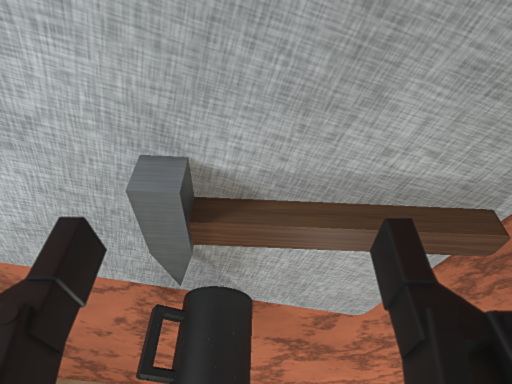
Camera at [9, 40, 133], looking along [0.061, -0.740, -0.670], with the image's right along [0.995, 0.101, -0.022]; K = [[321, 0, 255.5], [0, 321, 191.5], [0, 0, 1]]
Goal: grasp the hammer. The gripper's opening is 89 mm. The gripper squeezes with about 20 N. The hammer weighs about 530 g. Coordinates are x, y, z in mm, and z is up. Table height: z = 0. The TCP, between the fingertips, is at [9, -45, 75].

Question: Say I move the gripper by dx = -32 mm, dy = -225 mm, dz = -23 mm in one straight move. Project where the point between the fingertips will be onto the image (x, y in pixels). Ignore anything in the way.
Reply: [186, 354]

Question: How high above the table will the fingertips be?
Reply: 52 mm

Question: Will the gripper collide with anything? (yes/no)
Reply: yes

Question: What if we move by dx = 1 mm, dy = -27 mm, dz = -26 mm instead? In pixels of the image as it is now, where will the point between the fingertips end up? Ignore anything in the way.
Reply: [237, 220]

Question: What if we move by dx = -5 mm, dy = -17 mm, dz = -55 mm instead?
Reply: [229, 157]

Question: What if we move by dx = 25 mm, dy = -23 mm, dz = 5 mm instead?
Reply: [299, 288]

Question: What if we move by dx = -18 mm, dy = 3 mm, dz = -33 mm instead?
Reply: [194, 154]

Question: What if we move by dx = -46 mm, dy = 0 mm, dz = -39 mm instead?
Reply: [124, 142]

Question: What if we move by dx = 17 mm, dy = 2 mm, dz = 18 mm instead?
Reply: [293, 289]

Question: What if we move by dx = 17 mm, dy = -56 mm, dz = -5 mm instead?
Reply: [264, 297]
